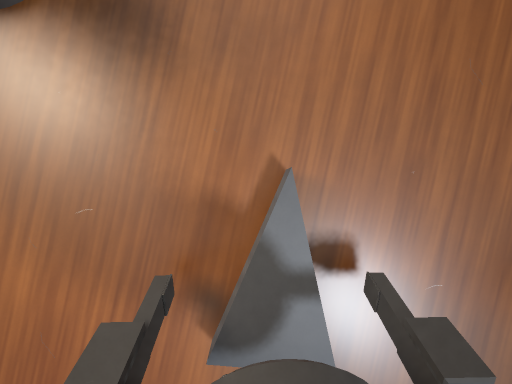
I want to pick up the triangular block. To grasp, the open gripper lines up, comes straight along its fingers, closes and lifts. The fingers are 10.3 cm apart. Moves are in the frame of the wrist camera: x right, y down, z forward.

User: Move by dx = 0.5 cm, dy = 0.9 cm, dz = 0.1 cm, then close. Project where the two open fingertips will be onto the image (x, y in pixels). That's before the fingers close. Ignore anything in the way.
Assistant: (183, 301) and (373, 298)

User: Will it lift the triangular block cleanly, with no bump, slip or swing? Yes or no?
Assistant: Yes

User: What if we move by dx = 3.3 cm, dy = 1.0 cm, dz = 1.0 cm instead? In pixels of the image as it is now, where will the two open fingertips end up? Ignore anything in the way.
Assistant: (236, 296) and (415, 293)

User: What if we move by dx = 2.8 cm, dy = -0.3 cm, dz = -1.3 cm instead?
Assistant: (222, 285) and (431, 283)

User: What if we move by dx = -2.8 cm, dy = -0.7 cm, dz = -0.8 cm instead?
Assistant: (114, 275) and (315, 273)
